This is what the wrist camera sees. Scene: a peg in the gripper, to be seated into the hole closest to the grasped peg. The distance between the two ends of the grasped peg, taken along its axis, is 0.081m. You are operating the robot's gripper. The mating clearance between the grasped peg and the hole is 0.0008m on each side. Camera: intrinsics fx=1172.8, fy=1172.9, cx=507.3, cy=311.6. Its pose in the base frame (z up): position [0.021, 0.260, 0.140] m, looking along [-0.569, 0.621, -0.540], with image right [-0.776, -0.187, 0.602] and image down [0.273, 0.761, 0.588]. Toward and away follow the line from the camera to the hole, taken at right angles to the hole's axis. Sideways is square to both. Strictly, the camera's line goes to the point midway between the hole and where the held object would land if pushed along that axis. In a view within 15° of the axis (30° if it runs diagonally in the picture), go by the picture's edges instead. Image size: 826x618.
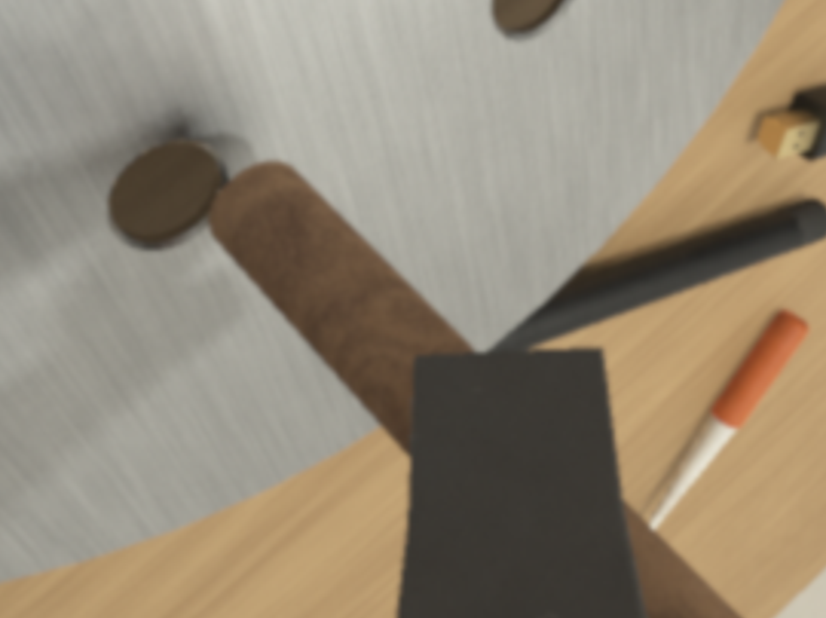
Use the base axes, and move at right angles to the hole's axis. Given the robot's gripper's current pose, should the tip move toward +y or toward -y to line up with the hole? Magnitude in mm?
+y, 2 mm

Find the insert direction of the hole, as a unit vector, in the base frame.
[0.00, 0.00, -1.00]

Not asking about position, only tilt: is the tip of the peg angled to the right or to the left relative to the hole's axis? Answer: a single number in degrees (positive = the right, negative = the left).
-1

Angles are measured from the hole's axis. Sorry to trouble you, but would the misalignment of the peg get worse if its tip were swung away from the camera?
No

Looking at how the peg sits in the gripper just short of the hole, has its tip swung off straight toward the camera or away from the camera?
Its tip has swung 5° toward the camera.

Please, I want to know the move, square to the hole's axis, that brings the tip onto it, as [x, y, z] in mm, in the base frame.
[7.0, 2.2, 0.0]

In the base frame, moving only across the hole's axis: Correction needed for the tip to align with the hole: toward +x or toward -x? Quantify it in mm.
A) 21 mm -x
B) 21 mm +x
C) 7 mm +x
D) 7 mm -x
C

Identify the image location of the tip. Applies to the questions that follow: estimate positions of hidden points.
(256, 205)

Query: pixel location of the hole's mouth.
(169, 196)

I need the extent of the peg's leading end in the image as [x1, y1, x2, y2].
[208, 160, 301, 248]

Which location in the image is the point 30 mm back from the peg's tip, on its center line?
(408, 366)

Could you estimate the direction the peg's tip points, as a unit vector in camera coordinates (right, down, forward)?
[-0.64, -0.61, 0.46]

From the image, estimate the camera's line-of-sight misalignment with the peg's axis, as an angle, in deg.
50 deg

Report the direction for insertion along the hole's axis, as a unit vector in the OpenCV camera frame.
[-0.60, -0.59, 0.54]

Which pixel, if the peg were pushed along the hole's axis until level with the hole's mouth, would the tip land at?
(223, 169)

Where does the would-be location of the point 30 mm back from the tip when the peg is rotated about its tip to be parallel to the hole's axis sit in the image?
(396, 360)
